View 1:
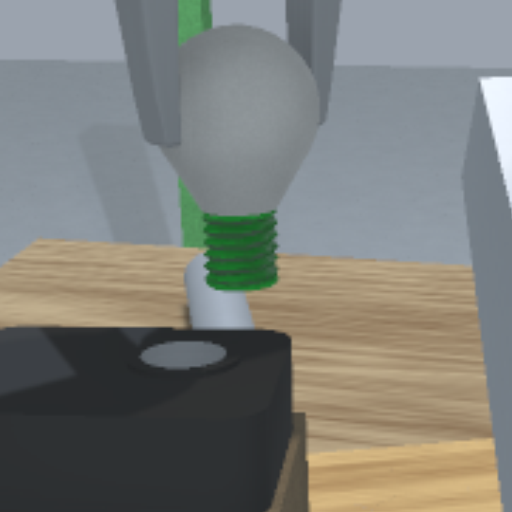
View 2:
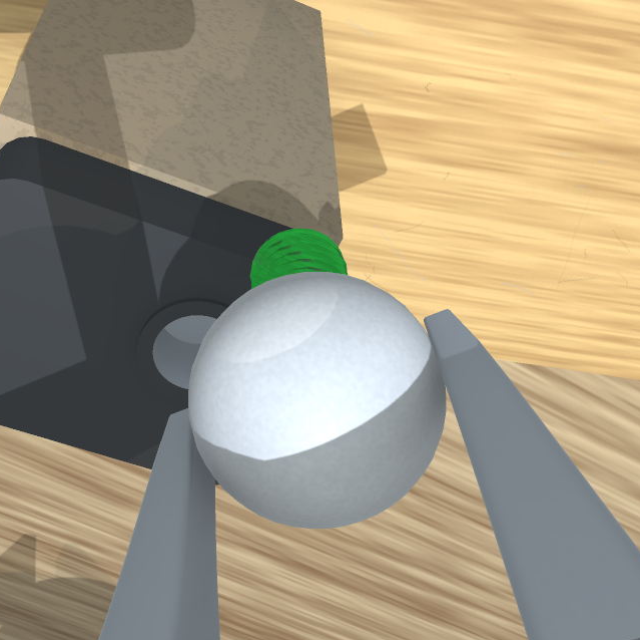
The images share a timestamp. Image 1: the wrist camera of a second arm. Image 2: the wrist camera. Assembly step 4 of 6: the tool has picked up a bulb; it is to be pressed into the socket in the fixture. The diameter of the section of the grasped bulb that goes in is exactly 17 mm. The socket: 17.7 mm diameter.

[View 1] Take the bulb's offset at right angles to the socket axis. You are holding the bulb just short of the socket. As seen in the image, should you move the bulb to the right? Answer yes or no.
No

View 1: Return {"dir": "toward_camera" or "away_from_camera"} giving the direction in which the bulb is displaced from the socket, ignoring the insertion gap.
{"dir": "away_from_camera"}

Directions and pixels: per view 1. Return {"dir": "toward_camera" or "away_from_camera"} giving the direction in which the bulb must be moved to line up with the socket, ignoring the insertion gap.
{"dir": "toward_camera"}

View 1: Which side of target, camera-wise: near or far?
Far.
